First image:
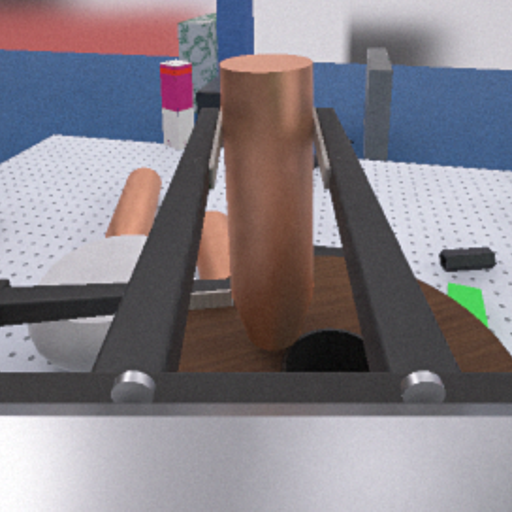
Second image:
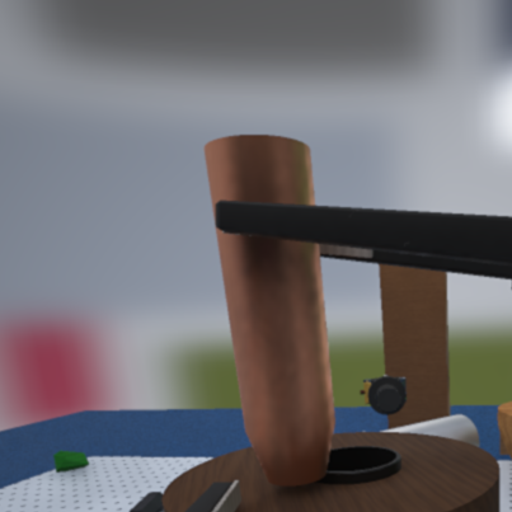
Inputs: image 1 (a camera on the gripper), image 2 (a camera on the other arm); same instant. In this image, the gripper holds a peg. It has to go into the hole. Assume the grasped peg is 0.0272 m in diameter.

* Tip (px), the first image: (273, 328)
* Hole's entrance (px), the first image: (337, 369)
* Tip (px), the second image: (297, 475)
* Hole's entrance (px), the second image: (352, 458)
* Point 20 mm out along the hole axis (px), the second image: (348, 402)
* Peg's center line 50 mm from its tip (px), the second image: (277, 312)
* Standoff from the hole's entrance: 0 mm
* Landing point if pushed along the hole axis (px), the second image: (297, 477)
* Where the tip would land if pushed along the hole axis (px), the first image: (273, 330)
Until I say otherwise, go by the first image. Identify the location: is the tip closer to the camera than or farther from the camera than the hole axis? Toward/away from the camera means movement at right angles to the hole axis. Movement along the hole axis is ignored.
Farther
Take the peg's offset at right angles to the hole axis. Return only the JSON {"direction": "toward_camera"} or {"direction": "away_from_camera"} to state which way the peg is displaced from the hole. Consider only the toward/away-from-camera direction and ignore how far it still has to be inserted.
{"direction": "away_from_camera"}
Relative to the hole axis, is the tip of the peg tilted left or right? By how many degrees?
Right, 2°
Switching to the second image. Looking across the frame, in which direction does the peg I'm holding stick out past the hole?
To the left.
